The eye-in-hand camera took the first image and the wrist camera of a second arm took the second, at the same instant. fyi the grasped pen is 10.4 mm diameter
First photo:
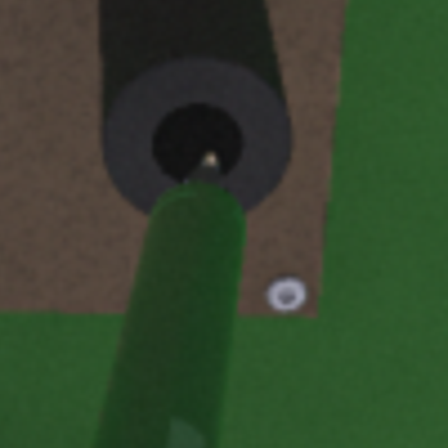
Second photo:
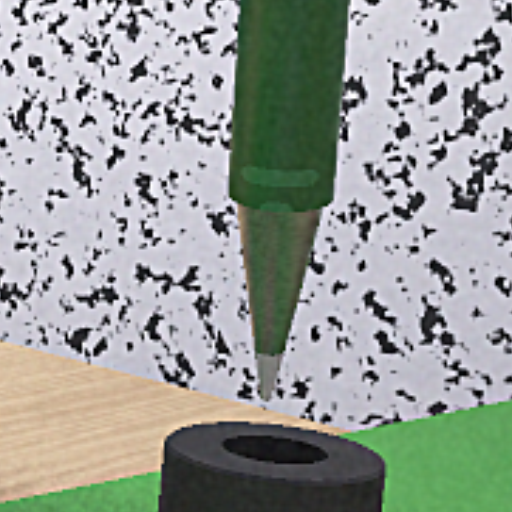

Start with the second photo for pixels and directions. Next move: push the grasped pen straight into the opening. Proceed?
No. Tilt the grasped pen's tail end 11° further from the camera, pivoting on its leading end. Shift the grasped pen 1.4 mm to the right. Then slide it straight in.
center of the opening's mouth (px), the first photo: [197, 144]
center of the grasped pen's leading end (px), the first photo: [210, 159]
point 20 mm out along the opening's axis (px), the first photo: [207, 227]
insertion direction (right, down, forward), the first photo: [-0.09, -0.45, 0.89]
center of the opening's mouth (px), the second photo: [274, 449]
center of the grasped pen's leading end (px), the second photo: [265, 399]
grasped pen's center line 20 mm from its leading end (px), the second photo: [278, 220]
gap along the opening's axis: 5.2 mm
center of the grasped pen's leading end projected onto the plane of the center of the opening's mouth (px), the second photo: [260, 447]
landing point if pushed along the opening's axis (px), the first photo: [208, 139]
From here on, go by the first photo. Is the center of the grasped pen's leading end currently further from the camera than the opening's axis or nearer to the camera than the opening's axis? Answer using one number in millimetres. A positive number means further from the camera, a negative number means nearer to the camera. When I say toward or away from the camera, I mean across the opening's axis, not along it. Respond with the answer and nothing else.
-0.6
